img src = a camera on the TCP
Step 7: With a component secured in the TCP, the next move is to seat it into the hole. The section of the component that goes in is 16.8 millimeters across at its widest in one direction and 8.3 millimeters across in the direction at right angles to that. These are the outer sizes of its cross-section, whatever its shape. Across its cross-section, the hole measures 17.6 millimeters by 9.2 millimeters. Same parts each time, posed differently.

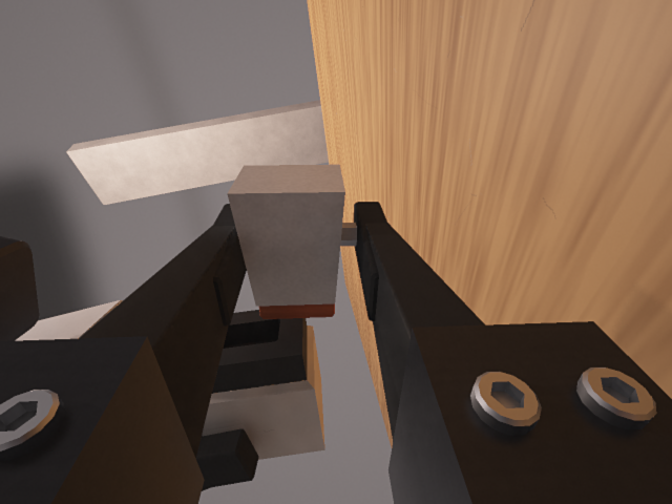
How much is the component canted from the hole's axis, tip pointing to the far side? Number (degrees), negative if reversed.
10
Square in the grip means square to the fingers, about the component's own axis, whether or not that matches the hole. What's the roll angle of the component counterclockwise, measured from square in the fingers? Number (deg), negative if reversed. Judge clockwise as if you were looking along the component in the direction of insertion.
0
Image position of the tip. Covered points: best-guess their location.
(298, 306)
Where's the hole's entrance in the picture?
(242, 334)
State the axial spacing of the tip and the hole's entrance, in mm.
4

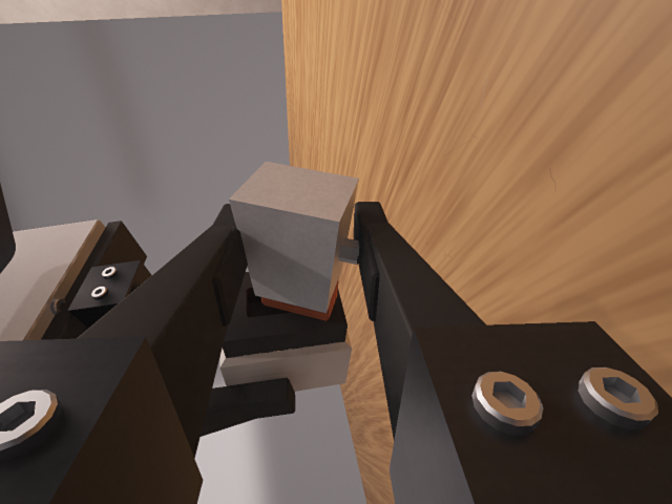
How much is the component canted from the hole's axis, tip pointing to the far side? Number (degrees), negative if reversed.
-3
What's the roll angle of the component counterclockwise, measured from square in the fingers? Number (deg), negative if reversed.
-18
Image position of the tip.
(300, 300)
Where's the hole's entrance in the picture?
(282, 298)
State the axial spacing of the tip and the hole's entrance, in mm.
1

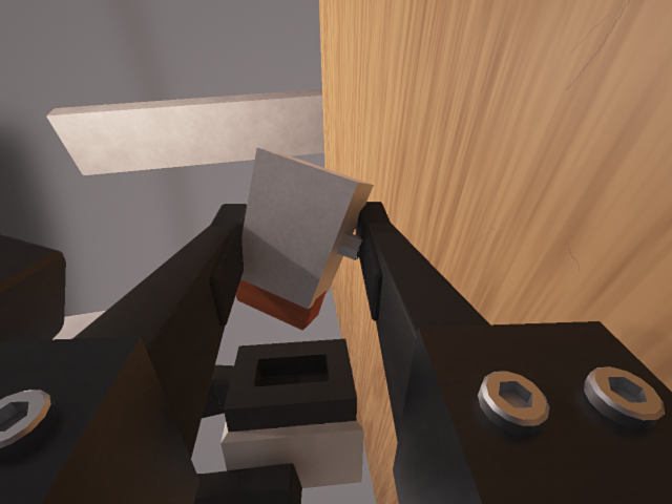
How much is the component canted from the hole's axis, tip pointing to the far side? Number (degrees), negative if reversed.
-6
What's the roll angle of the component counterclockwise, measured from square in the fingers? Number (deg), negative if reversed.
-20
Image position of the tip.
(277, 309)
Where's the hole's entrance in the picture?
(292, 369)
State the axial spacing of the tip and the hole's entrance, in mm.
18

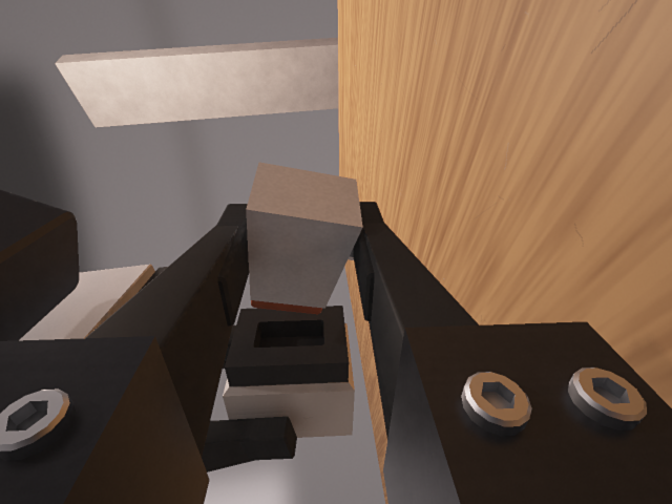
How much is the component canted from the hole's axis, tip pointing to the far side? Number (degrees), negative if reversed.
14
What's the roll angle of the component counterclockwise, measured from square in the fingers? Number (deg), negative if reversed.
-1
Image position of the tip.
(287, 297)
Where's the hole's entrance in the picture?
(289, 333)
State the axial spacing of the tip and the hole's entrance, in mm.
10

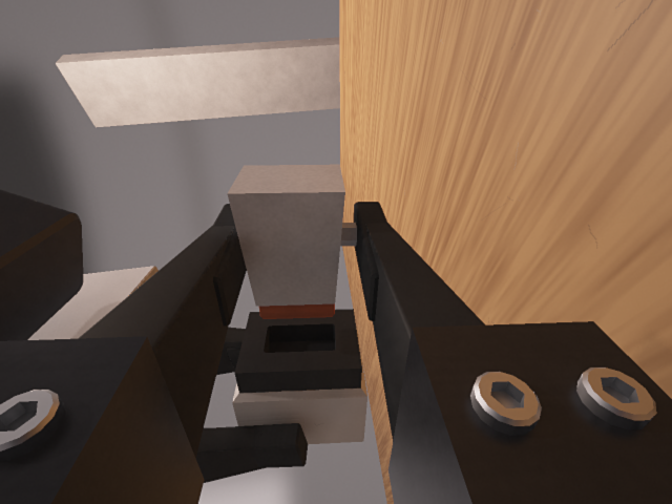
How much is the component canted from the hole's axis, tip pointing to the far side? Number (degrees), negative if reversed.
0
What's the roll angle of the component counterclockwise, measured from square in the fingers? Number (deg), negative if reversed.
0
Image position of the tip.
(298, 306)
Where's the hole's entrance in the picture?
(300, 337)
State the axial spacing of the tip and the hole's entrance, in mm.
10

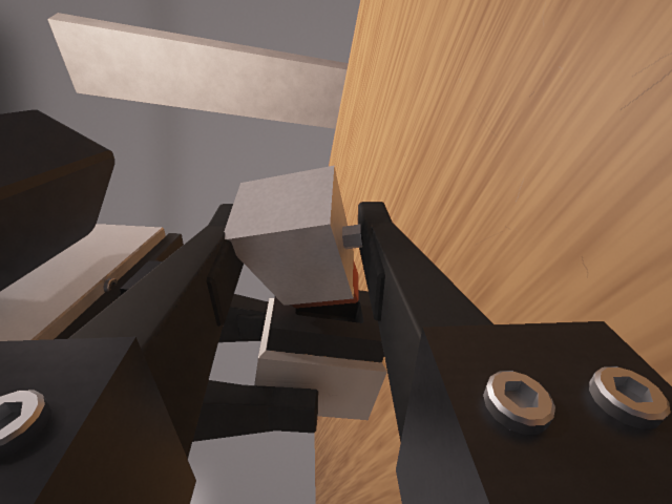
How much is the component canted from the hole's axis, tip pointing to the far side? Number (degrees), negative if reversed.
27
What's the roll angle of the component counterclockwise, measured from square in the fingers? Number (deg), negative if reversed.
-5
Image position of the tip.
(326, 291)
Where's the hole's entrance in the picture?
(329, 307)
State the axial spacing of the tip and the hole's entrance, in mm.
5
